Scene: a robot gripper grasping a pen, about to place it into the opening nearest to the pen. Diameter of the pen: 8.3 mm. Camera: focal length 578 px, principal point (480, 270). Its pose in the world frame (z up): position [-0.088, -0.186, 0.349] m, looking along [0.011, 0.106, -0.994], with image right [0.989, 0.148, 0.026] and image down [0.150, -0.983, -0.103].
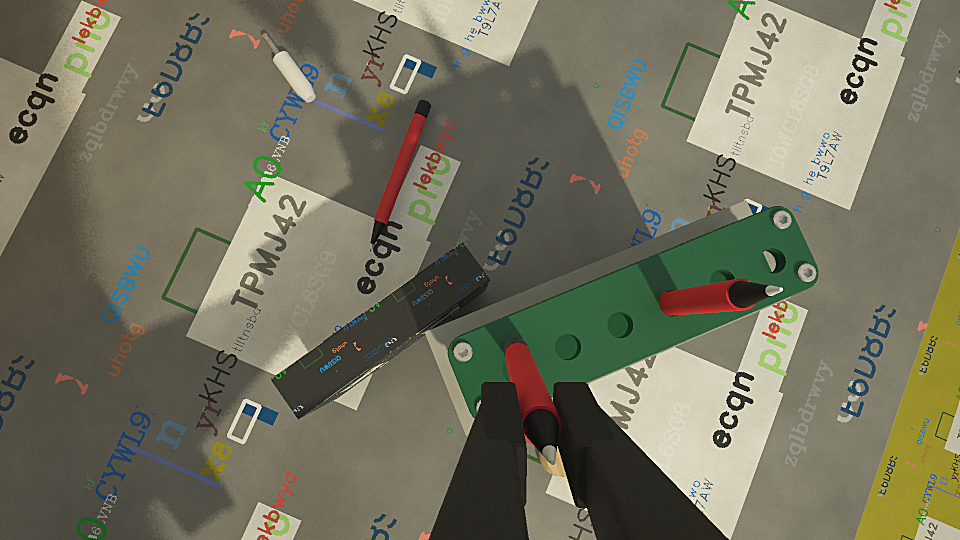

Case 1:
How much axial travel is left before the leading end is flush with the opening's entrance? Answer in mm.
Can't tell exactly when looking along the axis: probably 0 to 12 mm. A look from the side would settle it.
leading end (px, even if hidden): (515, 349)
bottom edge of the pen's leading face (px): (515, 358)
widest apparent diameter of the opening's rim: 27 px
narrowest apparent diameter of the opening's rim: 26 px
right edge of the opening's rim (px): (528, 369)
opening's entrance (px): (515, 369)
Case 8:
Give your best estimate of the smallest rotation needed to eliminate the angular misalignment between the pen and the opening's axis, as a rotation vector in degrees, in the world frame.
[-9, 0, 0]
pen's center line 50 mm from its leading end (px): (528, 387)
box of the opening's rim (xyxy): [501, 355, 528, 382]
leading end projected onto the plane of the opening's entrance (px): (515, 349)
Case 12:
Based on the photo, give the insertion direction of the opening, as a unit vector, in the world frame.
[0.00, 0.00, -1.00]
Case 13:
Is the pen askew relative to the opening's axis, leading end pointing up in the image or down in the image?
up
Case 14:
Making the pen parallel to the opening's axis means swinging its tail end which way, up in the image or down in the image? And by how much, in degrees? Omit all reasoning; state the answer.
up, 9°
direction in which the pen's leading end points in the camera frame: [0.00, -0.05, 1.00]
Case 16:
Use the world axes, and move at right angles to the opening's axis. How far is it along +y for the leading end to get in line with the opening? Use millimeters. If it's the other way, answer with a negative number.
-6.6
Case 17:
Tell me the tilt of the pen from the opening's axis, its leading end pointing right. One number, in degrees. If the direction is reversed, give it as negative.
1
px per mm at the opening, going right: 3.0
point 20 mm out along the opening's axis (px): (520, 373)
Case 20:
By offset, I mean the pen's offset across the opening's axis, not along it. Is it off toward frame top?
Yes
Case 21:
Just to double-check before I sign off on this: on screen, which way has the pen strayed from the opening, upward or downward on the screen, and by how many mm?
Upward, 6.6 mm
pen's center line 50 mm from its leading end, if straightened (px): (533, 356)
